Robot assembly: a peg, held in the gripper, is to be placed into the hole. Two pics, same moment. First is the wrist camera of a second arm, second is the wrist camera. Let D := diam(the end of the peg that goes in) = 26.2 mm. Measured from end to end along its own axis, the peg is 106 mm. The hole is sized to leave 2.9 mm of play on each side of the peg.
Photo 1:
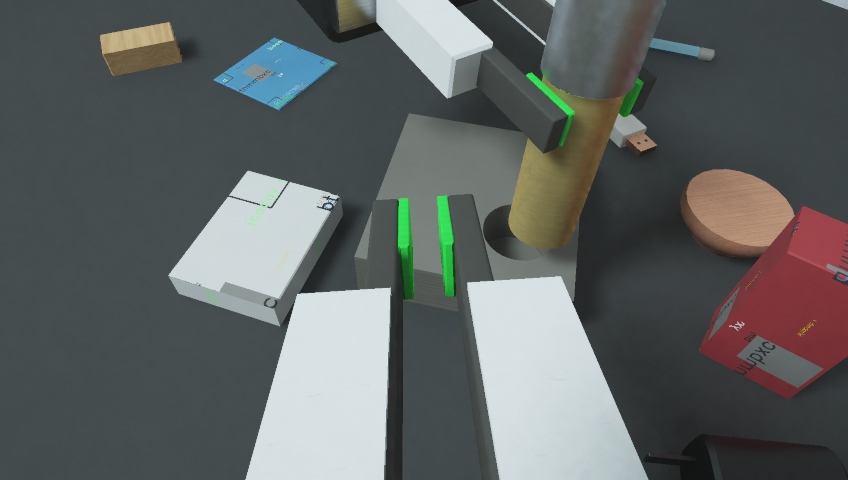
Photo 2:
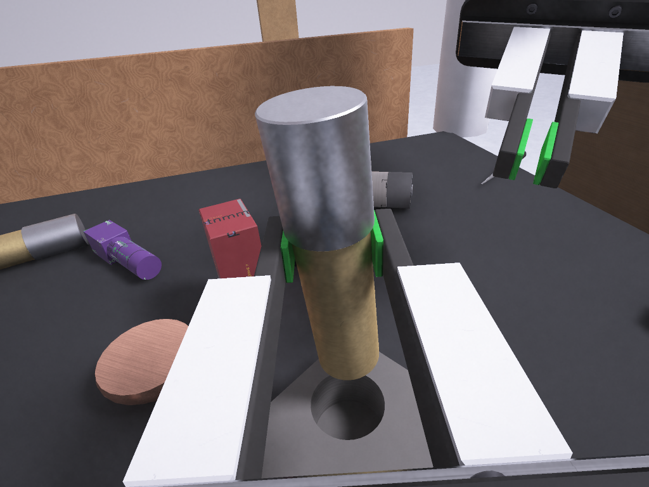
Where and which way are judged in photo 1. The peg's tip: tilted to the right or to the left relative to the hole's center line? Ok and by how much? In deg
0 degrees
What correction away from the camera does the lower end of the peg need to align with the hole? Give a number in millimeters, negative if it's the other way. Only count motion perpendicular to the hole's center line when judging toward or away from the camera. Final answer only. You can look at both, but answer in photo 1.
+9
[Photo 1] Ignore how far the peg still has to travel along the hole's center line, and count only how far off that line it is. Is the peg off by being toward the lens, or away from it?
Toward the lens, 9 mm.
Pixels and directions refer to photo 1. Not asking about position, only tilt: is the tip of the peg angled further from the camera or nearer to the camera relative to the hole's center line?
Nearer
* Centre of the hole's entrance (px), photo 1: [519, 231]
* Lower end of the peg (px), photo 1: [540, 224]
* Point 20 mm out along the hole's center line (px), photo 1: [526, 200]
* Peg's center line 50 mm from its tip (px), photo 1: [572, 120]
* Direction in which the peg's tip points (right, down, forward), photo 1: [-0.06, 0.68, 0.73]
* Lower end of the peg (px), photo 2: [348, 352]
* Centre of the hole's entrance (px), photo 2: [347, 402]
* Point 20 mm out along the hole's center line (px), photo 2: [345, 373]
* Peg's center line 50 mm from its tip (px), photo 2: [335, 265]
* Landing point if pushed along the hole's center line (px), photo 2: [349, 378]
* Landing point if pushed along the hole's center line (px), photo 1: [532, 251]
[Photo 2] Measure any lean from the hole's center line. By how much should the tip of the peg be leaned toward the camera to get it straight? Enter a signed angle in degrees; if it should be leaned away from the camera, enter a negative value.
3°
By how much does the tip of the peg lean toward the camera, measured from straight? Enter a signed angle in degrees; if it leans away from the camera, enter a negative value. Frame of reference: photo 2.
-3°
